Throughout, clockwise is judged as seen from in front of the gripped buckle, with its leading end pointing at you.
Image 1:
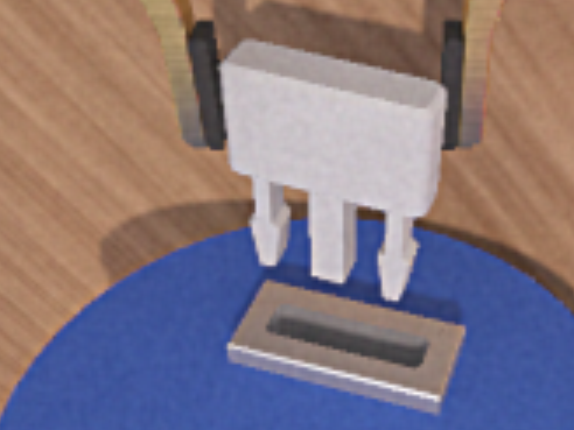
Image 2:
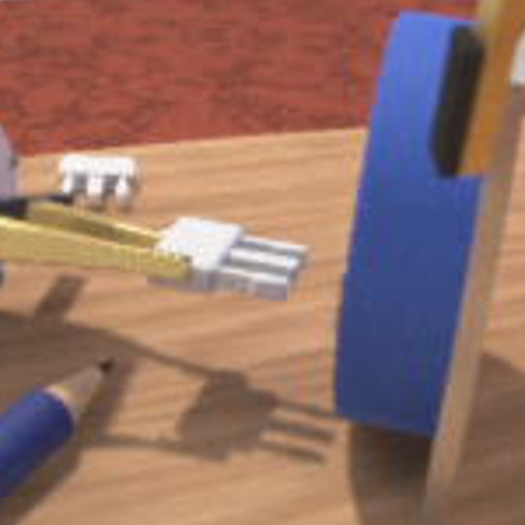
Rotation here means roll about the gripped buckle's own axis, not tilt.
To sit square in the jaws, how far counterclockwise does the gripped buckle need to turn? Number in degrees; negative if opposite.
-19
